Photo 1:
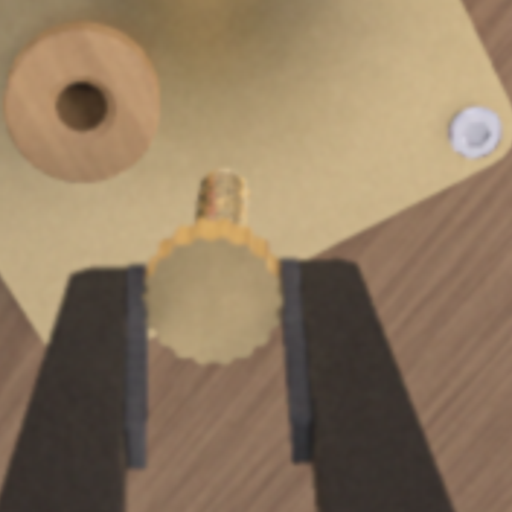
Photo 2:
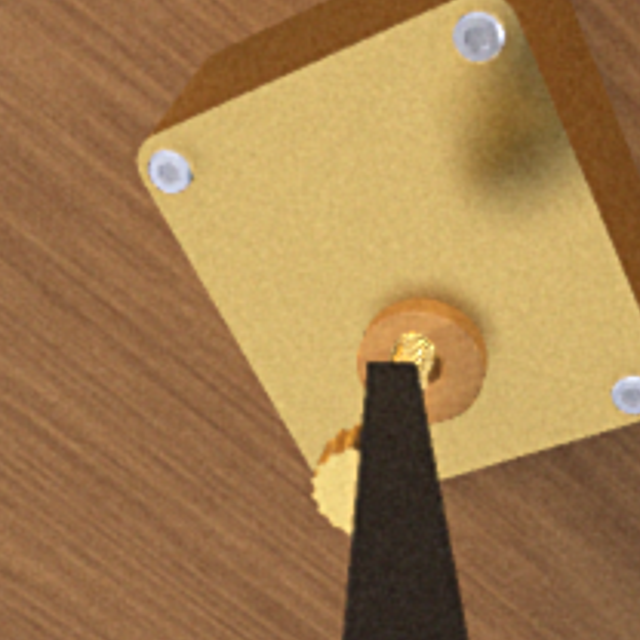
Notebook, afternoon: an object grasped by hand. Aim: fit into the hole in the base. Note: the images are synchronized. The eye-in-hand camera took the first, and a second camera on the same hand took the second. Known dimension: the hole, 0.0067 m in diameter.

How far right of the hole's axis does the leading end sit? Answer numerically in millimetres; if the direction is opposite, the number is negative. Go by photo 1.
18.0

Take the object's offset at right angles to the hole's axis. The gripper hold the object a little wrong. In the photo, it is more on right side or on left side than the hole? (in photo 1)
Right side

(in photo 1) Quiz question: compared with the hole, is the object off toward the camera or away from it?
Away from it

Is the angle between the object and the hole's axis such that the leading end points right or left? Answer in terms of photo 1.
Right

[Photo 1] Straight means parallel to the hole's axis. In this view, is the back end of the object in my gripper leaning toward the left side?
Yes
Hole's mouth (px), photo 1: (81,109)
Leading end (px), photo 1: (223,191)
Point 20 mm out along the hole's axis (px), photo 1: (72,161)
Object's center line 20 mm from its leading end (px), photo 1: (217,256)
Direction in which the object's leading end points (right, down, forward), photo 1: [0.08, -0.50, 0.86]
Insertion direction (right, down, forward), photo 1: [0.03, -0.50, 0.87]
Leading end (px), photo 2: (414,350)
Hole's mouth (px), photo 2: (419,370)
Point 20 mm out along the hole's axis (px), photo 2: (395,441)
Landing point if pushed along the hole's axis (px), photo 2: (443,268)
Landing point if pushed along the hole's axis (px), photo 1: (220,127)

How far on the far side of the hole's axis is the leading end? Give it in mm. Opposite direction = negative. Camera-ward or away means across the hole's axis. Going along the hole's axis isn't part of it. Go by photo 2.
-18.0
